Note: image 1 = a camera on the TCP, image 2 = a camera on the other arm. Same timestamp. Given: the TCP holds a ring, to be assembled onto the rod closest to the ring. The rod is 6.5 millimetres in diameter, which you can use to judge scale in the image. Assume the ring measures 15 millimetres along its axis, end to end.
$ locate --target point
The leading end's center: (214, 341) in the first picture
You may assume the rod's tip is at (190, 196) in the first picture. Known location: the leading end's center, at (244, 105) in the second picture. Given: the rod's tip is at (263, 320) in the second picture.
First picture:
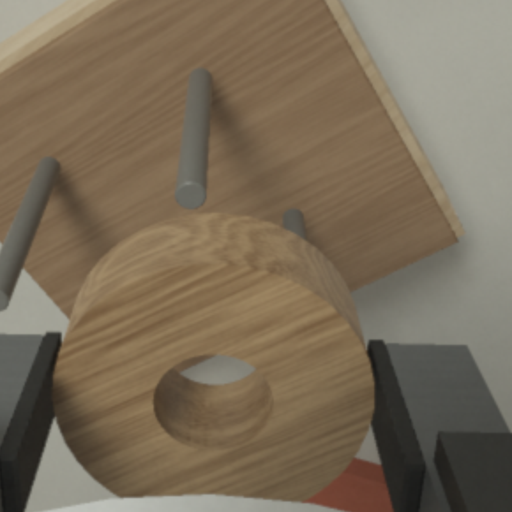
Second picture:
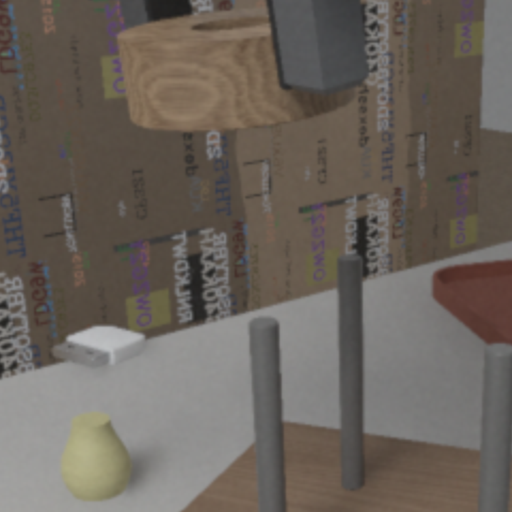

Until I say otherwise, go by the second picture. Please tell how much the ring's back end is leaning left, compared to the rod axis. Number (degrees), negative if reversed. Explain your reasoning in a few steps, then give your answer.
Leading end at (244, 105)
10 mm back along its center line: (237, 52)
If it were straight, that would be at (241, 52)
The difference has a component of 3.8 px left
At about 5.13 px/mm, that's 3.8 / 5.13 = 0.7 mm
Its back end leans asin(0.7 / 10) = 4° that way, so its leading end points right
So: 4
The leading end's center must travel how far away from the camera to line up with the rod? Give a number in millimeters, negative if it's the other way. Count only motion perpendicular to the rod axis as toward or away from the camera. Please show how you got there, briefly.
The second picture: leading end at (244, 105), rod at (263, 320)
The first picture: leading end at (214, 341), rod at (190, 196)
Let g be the gap along the axis, d the offset away from the second picture's camera, and s the offset to the right in the second picture
s ≈ -1.7 mm
In the second picture it looks 43.0 mm out along the axis: 0.95 g + 0.33 d = 43.0
In the first picture it looks 5.8 mm across the axis (right is positive): 0.89 d - 0.45 s = 5.8
Solving: g = 43.3 mm, d = 5.7 mm
So: -5.7
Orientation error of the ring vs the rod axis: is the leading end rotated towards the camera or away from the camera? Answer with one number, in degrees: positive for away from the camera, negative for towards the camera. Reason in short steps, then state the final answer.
If it were straight, the ring would be seen about 82° from end-on
It's seen about 79° from end-on
Its back end leans 82 - 79 = 3° towards the camera, so its leading end points away from the camera
So: 3
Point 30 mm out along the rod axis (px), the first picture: (183, 282)
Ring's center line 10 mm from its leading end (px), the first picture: (213, 380)
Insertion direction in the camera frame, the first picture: [0.01, -0.51, 0.86]
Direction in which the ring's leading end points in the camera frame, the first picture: [0.01, -0.43, 0.90]
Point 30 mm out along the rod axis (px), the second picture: (256, 178)
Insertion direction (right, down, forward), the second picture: [0.02, 0.91, 0.42]
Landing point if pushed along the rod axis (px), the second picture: (255, 312)
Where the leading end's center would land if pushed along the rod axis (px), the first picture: (218, 203)
